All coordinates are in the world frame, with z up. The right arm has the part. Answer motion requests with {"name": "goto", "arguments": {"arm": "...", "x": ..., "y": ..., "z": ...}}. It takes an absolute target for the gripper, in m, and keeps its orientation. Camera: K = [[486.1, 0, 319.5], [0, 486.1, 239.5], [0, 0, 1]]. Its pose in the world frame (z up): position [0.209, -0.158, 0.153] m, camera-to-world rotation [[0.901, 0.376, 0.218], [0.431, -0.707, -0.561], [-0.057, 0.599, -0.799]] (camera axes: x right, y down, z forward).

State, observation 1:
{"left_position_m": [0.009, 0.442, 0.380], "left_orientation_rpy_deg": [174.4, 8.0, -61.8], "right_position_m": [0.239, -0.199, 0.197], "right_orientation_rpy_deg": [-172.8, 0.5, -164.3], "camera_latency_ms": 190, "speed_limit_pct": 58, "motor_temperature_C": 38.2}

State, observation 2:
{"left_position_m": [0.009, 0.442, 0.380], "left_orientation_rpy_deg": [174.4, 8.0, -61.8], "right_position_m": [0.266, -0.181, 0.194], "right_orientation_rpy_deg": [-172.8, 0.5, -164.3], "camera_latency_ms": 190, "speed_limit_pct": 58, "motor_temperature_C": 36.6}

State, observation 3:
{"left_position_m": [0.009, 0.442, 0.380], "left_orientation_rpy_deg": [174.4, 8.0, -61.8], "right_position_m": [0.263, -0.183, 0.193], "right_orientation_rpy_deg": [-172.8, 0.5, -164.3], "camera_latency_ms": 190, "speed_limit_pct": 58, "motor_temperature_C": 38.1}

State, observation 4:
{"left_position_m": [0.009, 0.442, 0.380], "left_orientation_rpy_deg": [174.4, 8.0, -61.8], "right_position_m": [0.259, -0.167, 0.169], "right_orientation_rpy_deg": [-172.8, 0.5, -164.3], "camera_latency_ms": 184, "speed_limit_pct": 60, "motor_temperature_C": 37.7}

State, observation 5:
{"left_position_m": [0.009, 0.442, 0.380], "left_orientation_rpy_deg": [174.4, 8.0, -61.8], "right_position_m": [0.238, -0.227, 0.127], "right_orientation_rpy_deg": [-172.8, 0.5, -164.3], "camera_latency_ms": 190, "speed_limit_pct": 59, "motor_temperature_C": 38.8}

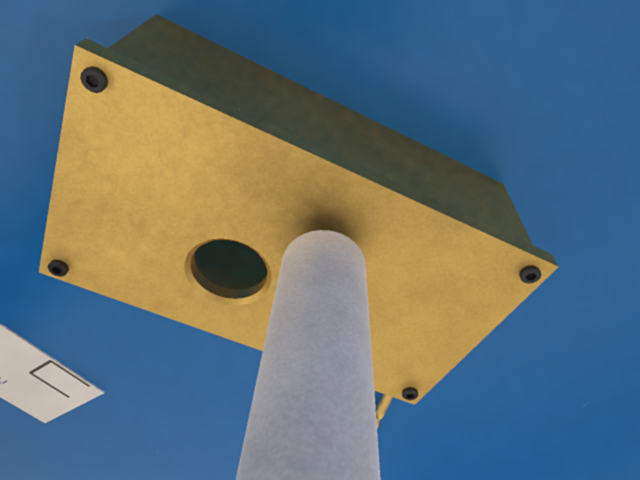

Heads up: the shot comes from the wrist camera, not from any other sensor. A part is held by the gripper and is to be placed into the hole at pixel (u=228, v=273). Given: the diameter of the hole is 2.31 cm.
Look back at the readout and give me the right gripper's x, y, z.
[0.238, -0.227, 0.127]
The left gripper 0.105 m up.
{"name": "goto", "arguments": {"arm": "left", "x": 0.009, "y": 0.442, "z": 0.485}}
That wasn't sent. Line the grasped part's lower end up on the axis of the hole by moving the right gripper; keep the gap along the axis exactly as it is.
{"name": "goto", "arguments": {"arm": "right", "x": 0.217, "y": -0.249, "z": 0.127}}
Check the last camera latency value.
190 ms
